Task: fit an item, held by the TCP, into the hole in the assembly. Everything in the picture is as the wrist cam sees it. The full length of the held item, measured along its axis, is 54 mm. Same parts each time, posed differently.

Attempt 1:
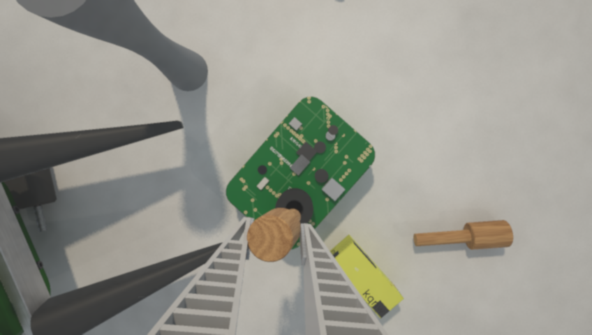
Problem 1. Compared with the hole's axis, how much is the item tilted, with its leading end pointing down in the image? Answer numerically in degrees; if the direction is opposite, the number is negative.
1
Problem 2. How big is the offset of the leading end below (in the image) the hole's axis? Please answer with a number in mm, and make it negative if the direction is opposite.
1.4
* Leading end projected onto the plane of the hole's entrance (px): (293, 212)
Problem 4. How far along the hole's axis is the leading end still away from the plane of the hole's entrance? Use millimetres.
Hard to tell when looking along the axis: about 5 to 26 mm. A look from the side would help.

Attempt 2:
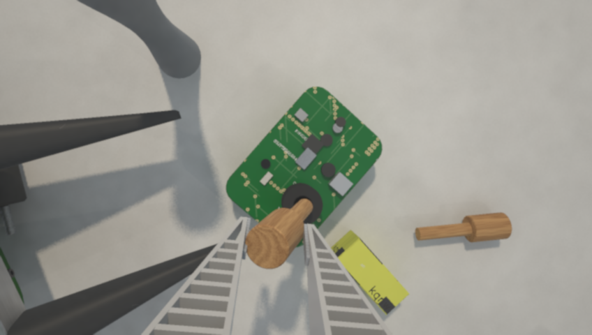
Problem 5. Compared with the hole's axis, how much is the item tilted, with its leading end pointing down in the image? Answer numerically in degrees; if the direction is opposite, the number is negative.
-7
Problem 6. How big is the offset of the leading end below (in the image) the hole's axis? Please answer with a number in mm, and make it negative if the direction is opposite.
-0.4
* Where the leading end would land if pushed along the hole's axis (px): (303, 204)
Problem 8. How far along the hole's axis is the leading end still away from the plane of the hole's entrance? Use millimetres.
Hard to tell when looking along the axis: about 0 to 15 mm. A look from the side would help.

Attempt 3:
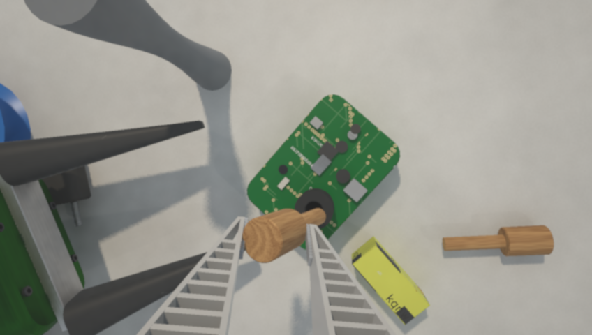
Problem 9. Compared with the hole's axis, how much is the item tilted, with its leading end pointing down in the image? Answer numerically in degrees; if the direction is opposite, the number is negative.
0
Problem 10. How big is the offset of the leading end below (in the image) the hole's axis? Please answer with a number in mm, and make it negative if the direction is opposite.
0.5
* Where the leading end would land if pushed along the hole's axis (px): (320, 211)
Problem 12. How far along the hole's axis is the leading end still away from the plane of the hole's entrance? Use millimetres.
Hard to tell when looking along the axis: about 3 to 24 mm. A look from the side would help.

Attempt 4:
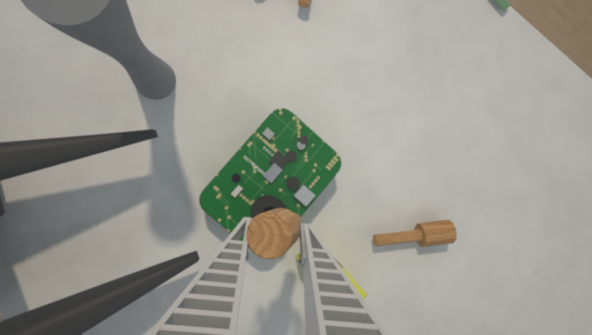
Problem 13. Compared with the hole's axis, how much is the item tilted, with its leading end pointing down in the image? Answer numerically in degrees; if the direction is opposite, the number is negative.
3
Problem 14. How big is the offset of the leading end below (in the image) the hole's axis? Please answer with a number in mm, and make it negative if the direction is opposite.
-0.6
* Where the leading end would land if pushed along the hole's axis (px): (285, 213)
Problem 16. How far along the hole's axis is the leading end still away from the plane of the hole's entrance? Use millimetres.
Hard to tell when looking along the axis: about 15 to 37 mm. A look from the side would help.

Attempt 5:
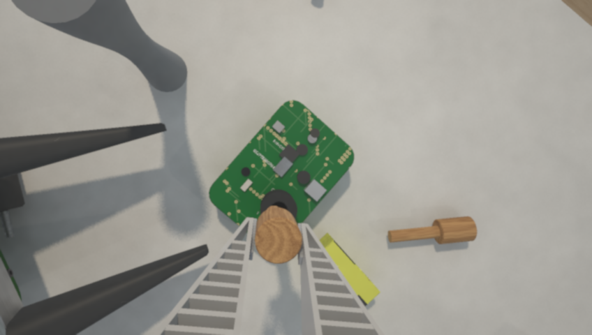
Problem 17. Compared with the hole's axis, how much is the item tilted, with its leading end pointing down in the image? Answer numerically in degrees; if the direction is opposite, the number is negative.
0
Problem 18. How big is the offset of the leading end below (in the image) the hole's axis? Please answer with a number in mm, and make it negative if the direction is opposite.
-1.7
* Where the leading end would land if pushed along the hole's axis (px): (272, 207)
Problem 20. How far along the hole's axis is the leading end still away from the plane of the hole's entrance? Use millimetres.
Hard to tell when looking along the axis: about 10 to 31 mm. A look from the side would help.

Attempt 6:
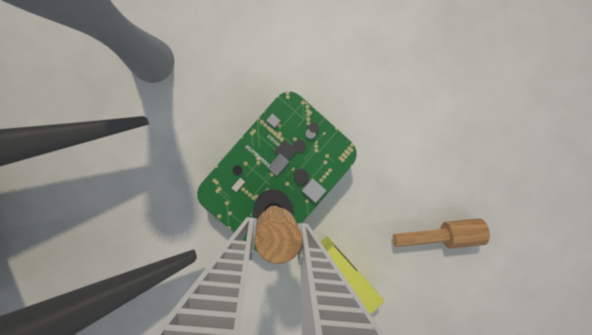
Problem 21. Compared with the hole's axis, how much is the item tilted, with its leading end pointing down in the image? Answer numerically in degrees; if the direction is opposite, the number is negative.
0
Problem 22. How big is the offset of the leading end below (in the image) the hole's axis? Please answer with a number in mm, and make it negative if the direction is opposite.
0.0
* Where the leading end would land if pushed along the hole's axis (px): (273, 212)
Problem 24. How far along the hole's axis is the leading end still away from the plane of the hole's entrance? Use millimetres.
Hard to tell when looking along the axis: about 0 to 12 mm. A look from the side would help.
